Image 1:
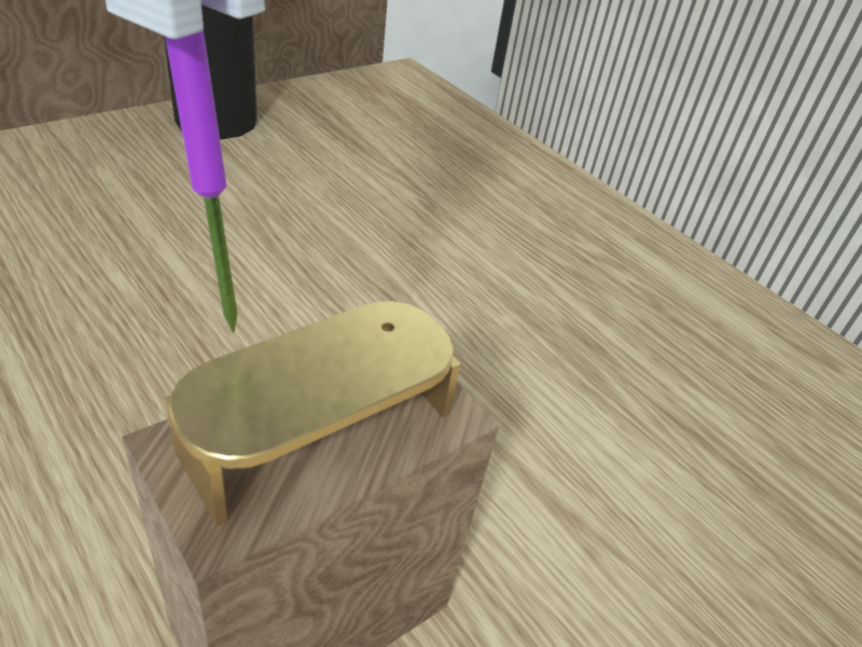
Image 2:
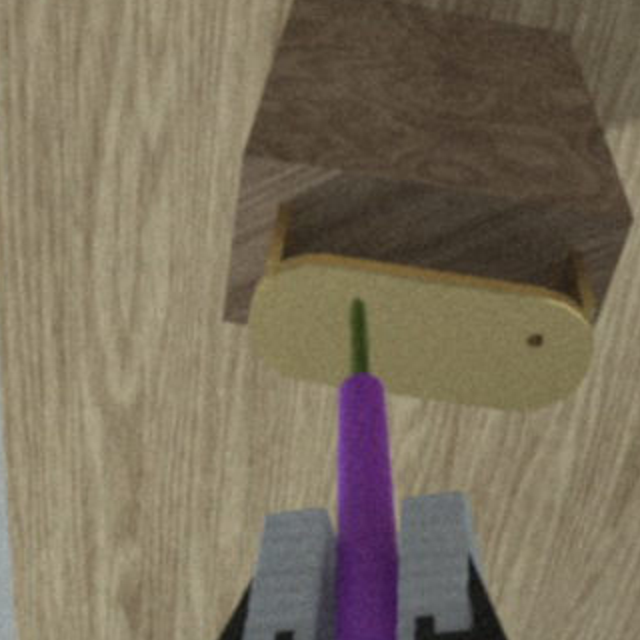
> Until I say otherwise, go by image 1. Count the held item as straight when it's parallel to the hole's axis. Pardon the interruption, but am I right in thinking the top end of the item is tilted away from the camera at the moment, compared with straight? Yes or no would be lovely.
Yes
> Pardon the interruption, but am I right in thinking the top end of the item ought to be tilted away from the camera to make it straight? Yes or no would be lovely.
No
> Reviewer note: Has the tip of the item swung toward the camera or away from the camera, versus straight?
The tip has swung 14.3° toward the camera.
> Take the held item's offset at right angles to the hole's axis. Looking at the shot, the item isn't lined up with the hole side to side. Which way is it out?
Left
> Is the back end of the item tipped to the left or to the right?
left
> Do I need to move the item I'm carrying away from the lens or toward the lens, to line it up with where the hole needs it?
I need to move it away from the lens.
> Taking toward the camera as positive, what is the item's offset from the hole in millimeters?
12 mm
